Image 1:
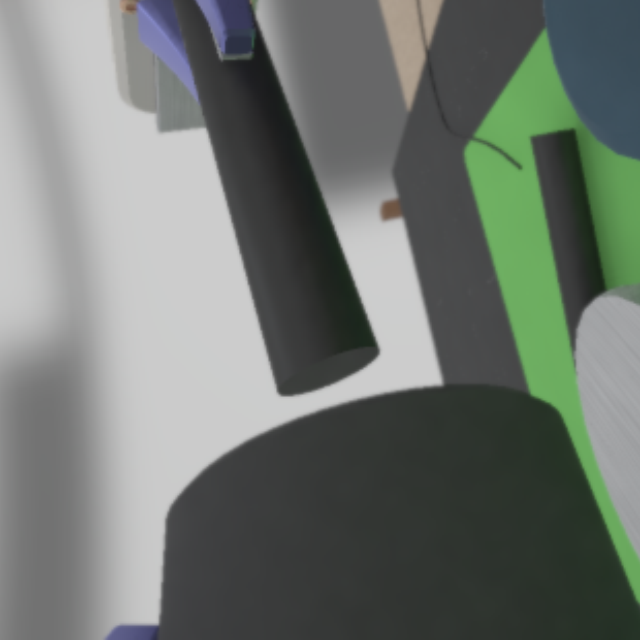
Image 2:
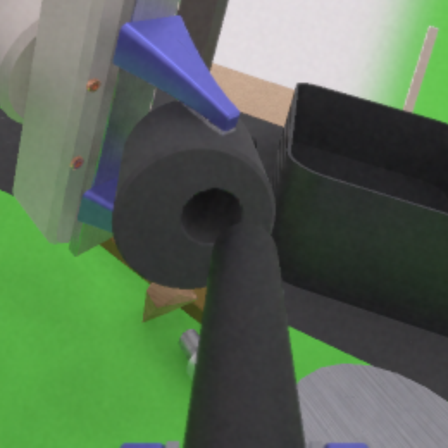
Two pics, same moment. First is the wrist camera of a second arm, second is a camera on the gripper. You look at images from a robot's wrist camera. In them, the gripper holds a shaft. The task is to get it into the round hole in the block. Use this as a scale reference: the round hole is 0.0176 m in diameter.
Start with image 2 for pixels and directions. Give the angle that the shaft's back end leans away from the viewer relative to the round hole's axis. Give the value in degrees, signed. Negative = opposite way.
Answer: -14

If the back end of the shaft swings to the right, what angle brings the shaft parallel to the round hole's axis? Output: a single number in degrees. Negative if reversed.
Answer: +7

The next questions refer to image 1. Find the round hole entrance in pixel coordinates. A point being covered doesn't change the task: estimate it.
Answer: (363, 489)

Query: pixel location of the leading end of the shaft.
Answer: (330, 372)

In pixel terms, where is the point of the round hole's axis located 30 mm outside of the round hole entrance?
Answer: (333, 289)

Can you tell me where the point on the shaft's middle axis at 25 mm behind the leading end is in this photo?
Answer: (286, 236)

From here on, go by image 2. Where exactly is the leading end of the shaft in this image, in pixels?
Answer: (244, 255)

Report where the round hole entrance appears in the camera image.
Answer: (212, 217)

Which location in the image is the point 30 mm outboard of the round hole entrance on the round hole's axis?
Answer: (224, 292)

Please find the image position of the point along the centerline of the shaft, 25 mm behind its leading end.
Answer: (244, 312)

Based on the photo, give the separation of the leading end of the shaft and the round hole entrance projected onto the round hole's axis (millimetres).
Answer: 19.1

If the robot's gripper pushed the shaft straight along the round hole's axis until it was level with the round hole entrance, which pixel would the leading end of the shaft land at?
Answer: (234, 212)

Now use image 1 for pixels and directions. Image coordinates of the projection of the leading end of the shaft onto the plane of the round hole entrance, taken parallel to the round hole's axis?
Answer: (348, 507)

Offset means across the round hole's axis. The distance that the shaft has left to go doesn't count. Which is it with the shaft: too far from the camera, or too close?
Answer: Too far from the camera, 6.1 mm.

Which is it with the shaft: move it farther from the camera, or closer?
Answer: Move it closer to the camera, 6.1 mm.
